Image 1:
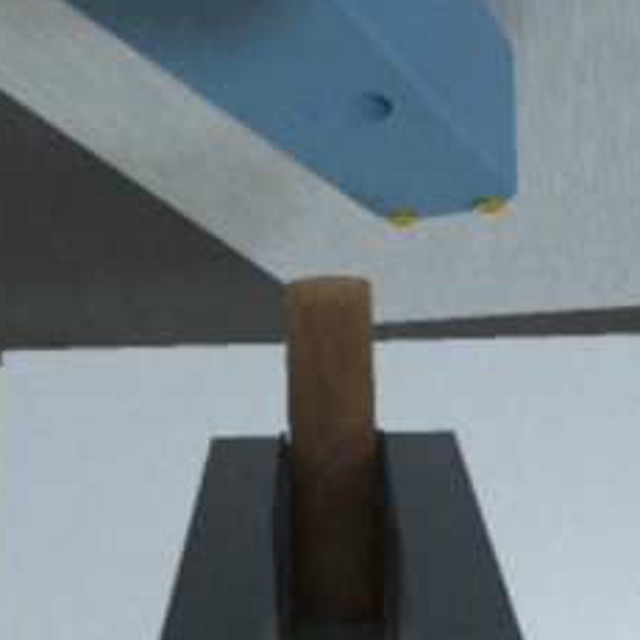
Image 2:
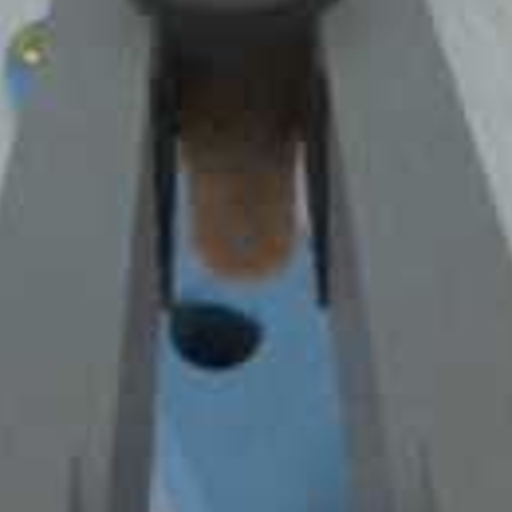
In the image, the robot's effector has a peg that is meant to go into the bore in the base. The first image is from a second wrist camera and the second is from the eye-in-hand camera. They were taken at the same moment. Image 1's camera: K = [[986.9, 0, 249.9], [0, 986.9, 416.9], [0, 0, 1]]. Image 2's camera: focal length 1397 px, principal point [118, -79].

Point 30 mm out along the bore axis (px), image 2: [214, 198]
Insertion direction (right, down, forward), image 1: [0.00, -1.00, 0.10]
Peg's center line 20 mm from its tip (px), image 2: [239, 130]
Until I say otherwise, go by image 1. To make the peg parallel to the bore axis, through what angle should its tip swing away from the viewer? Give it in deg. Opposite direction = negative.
+2
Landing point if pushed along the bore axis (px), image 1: [326, 106]
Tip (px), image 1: [327, 284]
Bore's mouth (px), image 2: [215, 324]
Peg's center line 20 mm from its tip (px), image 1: [332, 437]
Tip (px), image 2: [242, 237]
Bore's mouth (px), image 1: [348, 109]
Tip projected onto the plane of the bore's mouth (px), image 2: [240, 335]
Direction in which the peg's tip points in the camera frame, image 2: [0.08, 0.68, 0.73]
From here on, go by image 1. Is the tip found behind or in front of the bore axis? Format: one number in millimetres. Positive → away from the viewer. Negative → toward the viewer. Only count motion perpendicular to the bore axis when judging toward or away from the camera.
-1
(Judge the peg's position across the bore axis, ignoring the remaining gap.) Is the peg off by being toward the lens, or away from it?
Toward the lens, 1 mm.
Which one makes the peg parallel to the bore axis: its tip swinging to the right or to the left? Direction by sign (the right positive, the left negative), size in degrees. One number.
+1
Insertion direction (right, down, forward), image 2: [0.06, 0.66, 0.75]
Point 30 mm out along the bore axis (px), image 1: [350, 330]
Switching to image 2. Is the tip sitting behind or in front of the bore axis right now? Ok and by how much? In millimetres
1 mm in front
